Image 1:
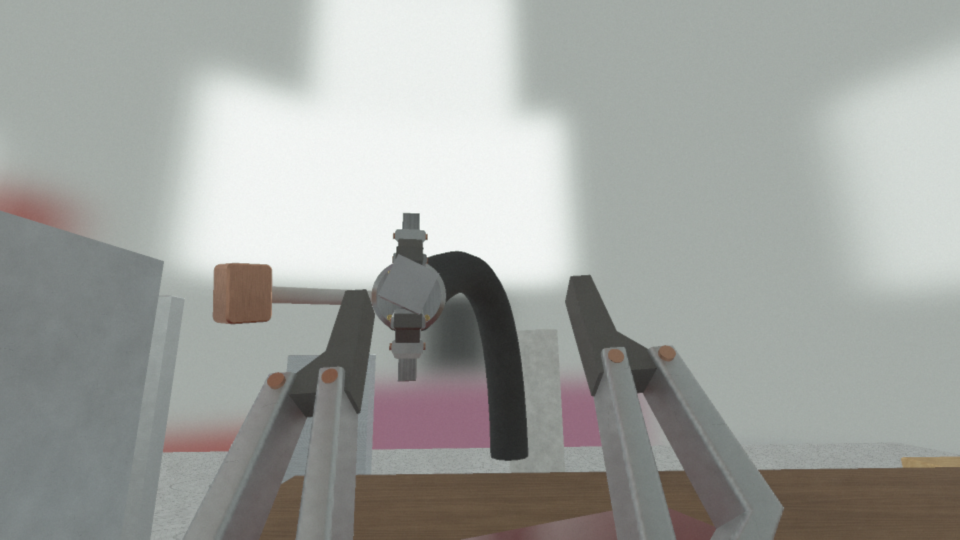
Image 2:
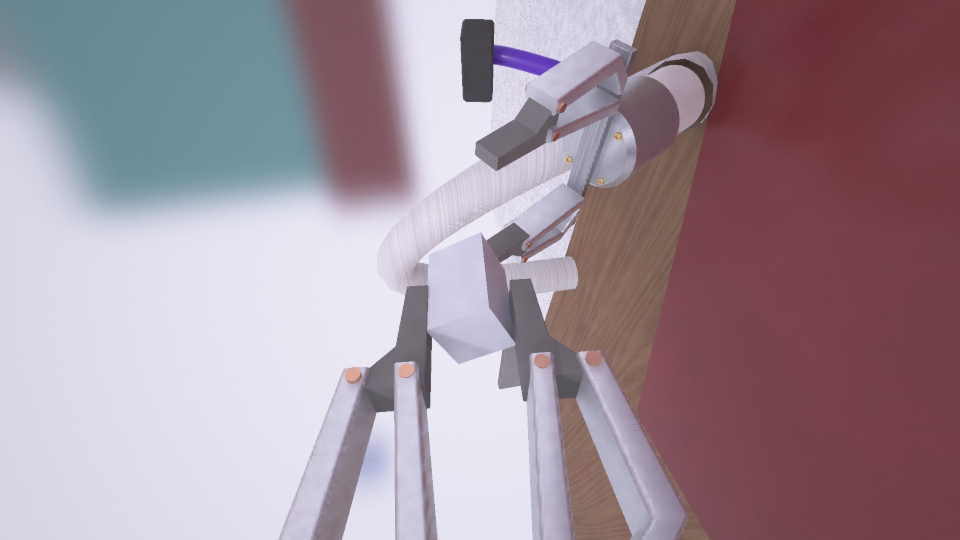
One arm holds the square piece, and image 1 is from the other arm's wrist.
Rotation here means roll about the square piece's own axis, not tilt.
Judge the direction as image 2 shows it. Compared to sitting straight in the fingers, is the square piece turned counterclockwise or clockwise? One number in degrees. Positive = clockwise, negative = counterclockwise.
-24
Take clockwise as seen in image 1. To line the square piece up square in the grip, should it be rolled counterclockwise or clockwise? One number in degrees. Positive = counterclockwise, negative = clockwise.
+24
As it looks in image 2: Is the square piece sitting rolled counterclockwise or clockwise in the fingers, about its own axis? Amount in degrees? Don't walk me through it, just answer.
24° counterclockwise
